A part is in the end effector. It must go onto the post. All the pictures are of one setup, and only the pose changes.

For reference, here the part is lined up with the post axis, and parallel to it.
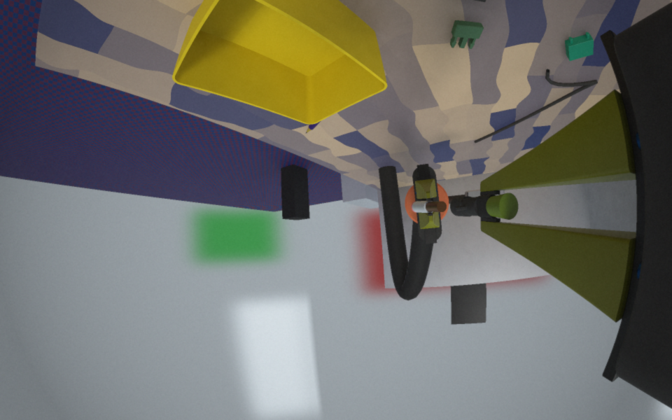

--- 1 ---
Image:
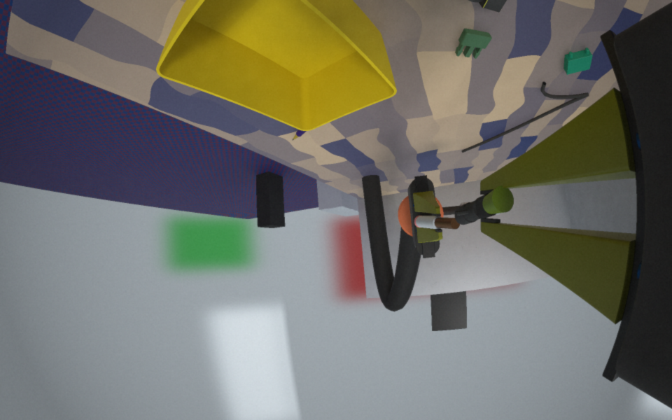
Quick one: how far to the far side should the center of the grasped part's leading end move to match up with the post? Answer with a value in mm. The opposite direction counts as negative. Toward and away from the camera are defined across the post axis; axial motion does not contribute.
4.3
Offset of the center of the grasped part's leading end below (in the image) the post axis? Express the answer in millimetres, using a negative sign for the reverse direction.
-6.3
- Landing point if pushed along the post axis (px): (451, 215)

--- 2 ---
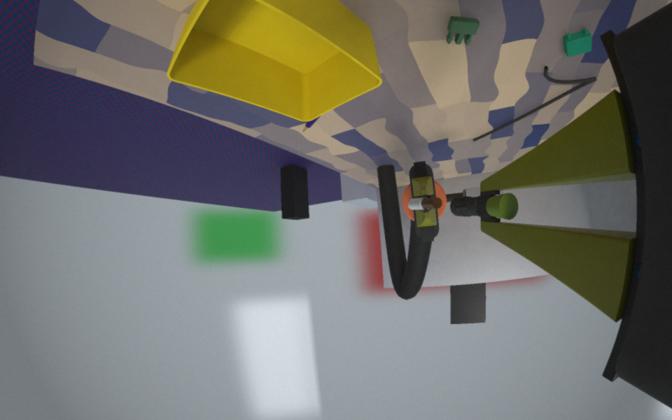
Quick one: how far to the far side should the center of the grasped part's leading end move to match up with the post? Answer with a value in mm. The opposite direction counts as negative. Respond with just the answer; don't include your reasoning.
-5.2
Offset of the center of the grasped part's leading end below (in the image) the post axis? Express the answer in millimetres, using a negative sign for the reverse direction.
3.2
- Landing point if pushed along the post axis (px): (442, 206)

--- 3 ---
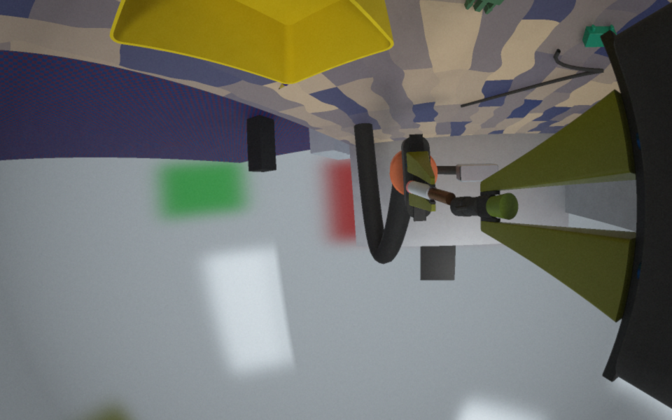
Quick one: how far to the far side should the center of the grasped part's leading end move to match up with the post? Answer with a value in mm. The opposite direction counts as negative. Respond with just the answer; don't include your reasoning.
-6.8
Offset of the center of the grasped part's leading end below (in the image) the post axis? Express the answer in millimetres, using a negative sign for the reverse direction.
3.5
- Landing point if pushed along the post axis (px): (456, 205)

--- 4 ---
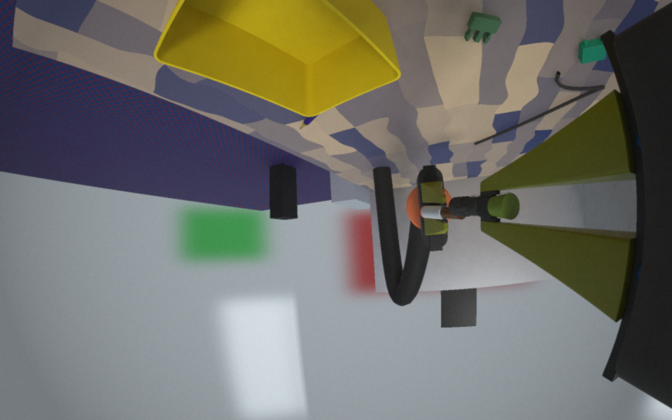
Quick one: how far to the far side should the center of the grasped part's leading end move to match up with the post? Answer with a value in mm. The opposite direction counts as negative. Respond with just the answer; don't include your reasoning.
6.1
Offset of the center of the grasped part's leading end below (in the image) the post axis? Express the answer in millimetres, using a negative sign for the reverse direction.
-5.0
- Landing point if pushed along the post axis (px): (455, 206)

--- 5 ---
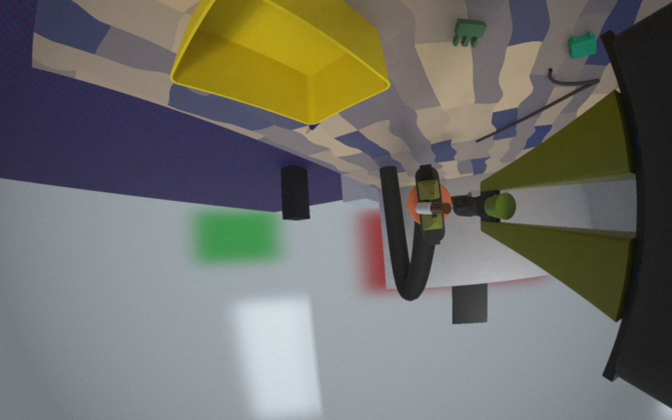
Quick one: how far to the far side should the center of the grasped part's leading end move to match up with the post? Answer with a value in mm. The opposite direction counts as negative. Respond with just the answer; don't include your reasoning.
0.0
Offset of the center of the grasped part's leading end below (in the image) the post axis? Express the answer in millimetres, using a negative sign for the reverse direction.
-1.4
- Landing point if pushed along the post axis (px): (446, 206)

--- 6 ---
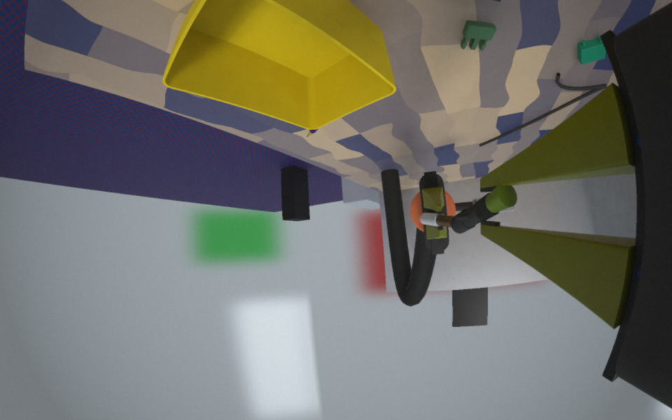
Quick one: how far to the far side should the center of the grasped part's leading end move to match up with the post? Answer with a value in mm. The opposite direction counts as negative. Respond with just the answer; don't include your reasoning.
3.9
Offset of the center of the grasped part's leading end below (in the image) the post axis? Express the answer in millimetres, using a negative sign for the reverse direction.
1.4
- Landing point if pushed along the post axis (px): (449, 223)

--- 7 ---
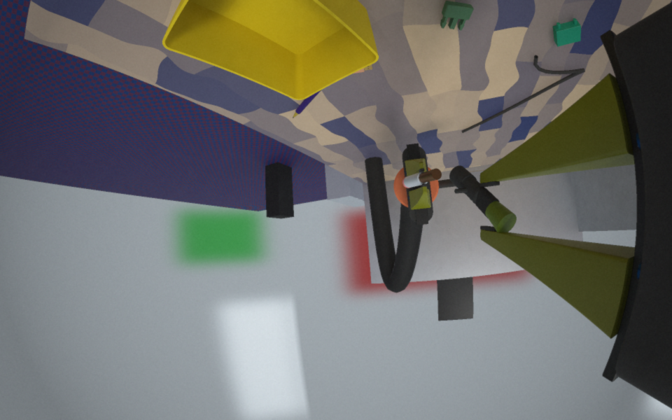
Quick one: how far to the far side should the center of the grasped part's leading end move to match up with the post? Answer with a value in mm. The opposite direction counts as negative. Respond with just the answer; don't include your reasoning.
-1.7
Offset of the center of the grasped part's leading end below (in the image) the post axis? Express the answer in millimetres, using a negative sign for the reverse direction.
4.1
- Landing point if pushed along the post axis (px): (439, 178)
